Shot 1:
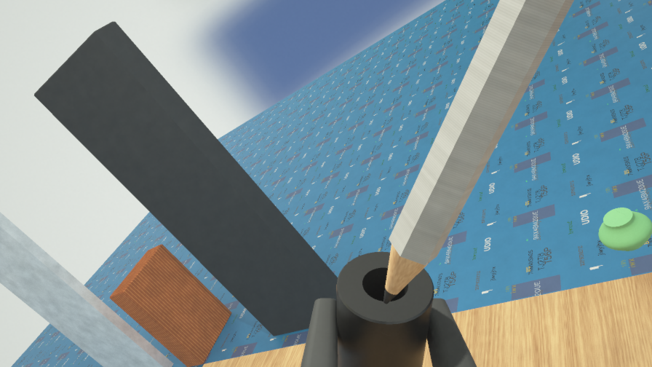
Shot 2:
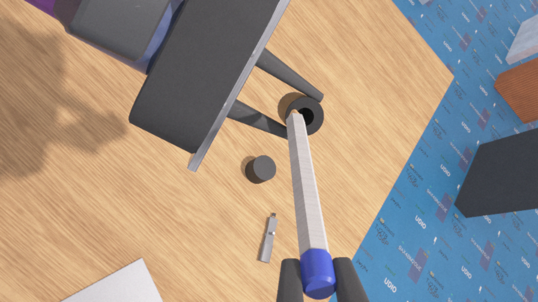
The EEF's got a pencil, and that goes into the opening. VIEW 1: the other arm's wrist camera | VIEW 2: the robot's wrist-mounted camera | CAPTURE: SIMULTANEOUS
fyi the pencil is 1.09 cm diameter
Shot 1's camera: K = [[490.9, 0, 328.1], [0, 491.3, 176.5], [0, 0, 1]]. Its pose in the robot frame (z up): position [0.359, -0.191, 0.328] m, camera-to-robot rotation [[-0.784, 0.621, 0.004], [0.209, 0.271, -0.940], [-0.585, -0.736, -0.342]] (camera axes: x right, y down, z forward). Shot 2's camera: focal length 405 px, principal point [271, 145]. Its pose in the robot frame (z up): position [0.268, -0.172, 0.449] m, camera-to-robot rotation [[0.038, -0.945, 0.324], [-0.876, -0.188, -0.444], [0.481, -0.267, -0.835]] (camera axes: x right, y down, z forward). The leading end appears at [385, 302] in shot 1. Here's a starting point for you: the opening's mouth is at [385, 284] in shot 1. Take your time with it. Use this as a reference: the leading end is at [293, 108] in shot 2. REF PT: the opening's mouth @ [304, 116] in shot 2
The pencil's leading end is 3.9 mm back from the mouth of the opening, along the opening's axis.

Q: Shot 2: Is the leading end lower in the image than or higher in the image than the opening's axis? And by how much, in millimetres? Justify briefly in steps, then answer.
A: Leading end at [293, 108], opening at [304, 116]
Gap along the axis ≈ 3.9 mm
Pushed straight in, it lands at [292, 108]
Its miss has a component of 9.0 px up in the image
Scale that way ≈ 1.64 px/mm
Offset = 9.0 / 1.64 = 5.5 mm
So: 5.5 mm higher
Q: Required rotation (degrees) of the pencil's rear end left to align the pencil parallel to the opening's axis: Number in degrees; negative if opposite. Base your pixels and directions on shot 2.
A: -5
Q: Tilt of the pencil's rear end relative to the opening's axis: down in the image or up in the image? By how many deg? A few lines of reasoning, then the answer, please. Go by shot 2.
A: Leading end at [293, 108]
50 mm back along its center line: [299, 152]
If it were straight, that would be at [310, 121]
The difference has a component of 31.4 px down in the image
At about 2.04 px/mm, that's 31.4 / 2.04 = 15.4 mm
Its rear end leans asin(15.4 / 50) = 18° that way, so its leading end points up in the image
So: 18° down
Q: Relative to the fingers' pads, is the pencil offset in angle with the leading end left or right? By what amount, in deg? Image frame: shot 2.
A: 0°
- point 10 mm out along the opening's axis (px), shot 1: [387, 254]
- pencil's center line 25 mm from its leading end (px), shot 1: [429, 215]
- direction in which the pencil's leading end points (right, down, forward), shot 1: [-0.30, 0.83, 0.47]
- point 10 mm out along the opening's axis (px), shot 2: [307, 119]
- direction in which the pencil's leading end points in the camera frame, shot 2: [-0.01, -0.50, 0.87]
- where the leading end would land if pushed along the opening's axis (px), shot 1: [384, 313]
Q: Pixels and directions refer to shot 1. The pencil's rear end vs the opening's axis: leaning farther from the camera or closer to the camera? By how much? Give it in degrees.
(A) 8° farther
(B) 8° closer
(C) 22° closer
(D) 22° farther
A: A
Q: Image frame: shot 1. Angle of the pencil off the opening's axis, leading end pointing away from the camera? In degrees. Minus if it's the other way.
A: -8
